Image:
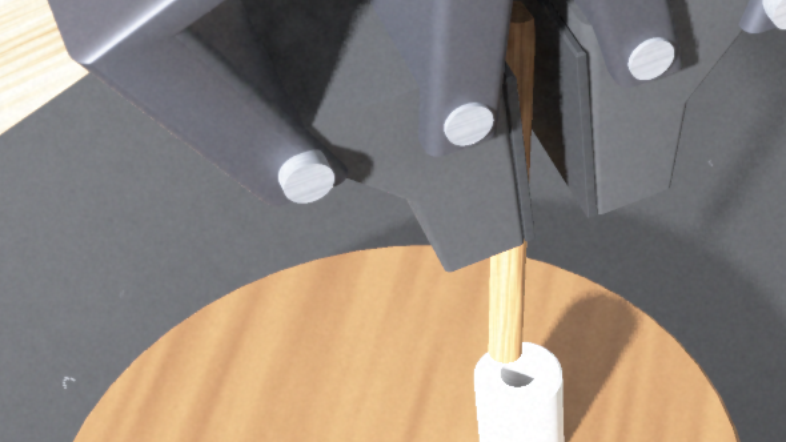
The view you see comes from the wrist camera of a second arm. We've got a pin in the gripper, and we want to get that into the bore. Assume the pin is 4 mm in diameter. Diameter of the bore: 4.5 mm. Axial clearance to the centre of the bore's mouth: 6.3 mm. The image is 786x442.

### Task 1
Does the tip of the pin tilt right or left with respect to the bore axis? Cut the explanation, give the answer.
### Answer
Left

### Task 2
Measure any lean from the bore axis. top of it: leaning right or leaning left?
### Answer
right

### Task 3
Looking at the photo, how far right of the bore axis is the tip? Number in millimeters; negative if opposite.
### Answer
-1.4

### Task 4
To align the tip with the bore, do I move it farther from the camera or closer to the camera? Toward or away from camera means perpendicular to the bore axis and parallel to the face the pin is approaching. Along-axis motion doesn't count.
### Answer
Farther

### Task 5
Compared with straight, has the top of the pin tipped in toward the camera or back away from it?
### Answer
It has tipped 5 degrees back away from the camera.

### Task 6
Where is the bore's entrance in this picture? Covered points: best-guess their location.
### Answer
(518, 373)

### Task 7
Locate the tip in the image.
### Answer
(505, 351)

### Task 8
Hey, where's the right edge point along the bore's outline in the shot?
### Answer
(536, 372)

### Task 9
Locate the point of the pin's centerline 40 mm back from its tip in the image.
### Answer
(514, 70)

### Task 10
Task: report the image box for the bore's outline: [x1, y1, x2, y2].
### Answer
[500, 359, 536, 387]

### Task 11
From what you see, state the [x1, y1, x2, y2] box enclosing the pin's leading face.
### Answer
[488, 339, 522, 363]

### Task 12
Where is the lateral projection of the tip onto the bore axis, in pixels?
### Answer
(516, 340)

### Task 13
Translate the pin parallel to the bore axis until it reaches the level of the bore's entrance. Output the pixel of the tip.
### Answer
(507, 384)

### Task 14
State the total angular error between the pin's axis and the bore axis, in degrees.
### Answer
7°

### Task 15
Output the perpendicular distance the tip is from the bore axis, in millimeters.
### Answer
2.1 mm
